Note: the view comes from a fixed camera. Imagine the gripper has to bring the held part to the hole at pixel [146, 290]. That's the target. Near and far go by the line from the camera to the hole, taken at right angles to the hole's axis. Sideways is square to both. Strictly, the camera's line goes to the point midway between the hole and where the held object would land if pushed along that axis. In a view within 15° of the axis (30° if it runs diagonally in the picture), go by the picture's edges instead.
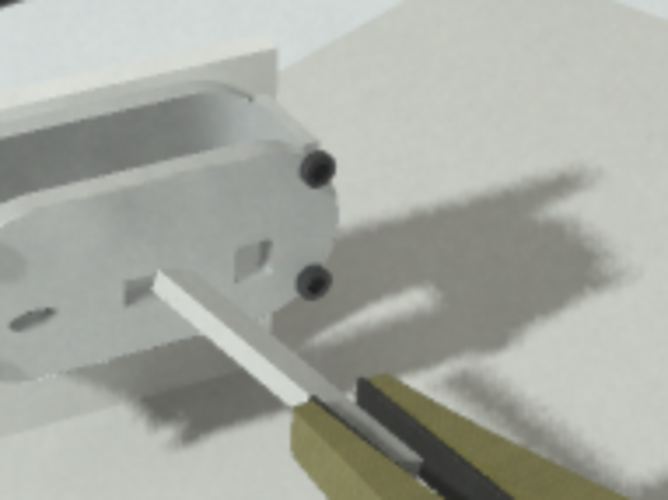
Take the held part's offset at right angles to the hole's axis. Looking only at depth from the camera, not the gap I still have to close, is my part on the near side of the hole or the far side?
It's on the near side.

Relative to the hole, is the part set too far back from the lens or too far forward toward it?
Too far forward toward the lens, 7.3 mm.

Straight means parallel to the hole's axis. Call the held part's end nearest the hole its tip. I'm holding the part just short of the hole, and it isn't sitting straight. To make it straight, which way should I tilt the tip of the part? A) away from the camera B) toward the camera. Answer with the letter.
A

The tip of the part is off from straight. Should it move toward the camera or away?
away

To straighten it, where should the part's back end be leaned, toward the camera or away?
It should be leaned toward the camera.

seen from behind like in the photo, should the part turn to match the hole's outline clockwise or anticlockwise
anticlockwise

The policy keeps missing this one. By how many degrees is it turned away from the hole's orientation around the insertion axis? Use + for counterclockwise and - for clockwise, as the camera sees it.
-19°

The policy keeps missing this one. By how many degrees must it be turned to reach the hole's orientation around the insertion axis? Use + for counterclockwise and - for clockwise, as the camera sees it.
19°

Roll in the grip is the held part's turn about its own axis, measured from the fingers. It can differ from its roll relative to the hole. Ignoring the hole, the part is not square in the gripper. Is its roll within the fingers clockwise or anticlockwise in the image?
Clockwise

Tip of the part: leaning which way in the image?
Left

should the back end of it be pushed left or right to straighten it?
left
